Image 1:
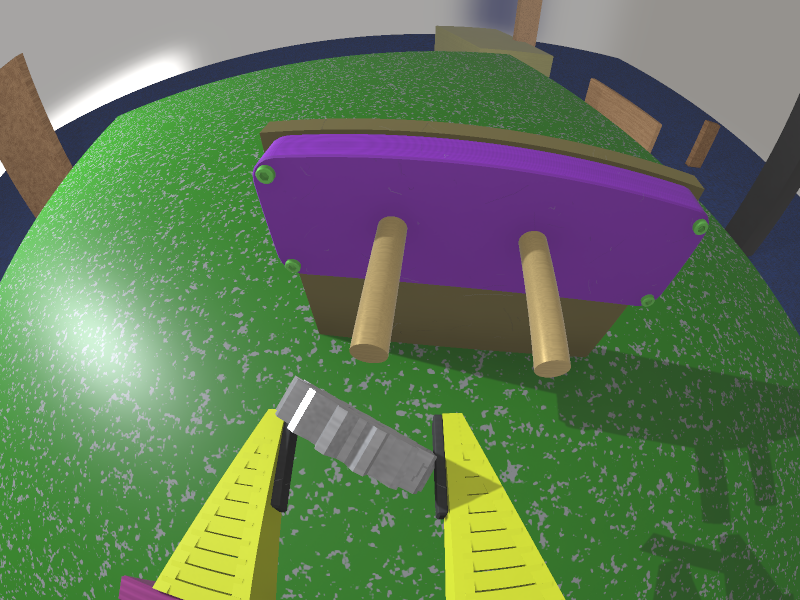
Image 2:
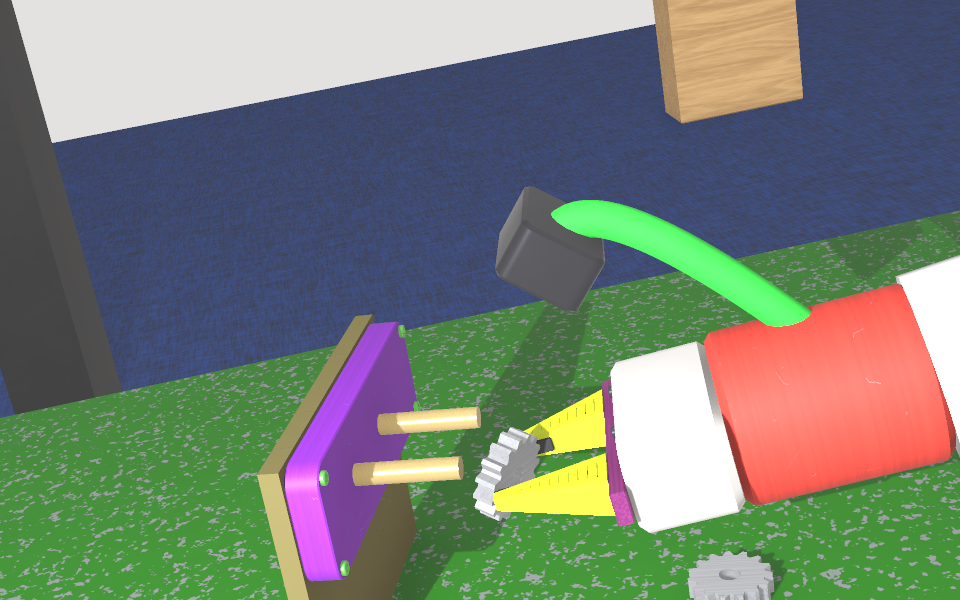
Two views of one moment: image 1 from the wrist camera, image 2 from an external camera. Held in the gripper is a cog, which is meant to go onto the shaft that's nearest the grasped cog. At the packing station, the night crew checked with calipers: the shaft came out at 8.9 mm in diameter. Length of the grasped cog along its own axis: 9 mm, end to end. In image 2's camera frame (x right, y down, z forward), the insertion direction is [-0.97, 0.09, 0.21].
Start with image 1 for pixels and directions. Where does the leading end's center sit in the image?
(367, 417)

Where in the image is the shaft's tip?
(368, 353)

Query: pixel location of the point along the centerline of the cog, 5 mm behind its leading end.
(355, 437)

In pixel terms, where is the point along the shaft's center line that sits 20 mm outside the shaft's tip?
(353, 439)

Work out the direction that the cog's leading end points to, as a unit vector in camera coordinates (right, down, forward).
[0.48, -0.83, 0.27]

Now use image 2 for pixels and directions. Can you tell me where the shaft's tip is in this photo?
(460, 467)

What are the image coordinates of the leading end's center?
(497, 469)

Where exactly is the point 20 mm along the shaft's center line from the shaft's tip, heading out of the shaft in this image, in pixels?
(511, 464)

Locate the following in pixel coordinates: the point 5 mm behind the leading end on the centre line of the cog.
(508, 474)

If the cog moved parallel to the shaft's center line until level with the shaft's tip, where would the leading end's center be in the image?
(462, 472)

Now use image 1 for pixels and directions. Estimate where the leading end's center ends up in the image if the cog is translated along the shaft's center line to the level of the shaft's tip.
(376, 360)

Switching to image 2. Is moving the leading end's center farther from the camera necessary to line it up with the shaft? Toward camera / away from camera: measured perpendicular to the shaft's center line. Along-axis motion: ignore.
no

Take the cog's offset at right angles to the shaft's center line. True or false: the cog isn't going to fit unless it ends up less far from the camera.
True

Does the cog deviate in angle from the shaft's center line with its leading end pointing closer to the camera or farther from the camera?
farther

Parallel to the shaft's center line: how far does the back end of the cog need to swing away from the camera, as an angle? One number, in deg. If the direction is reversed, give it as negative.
13

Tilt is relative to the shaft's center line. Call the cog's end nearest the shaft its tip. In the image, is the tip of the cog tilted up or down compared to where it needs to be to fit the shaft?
up

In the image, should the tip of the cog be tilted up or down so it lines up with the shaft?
down

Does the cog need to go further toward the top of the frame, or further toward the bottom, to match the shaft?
Further toward the top
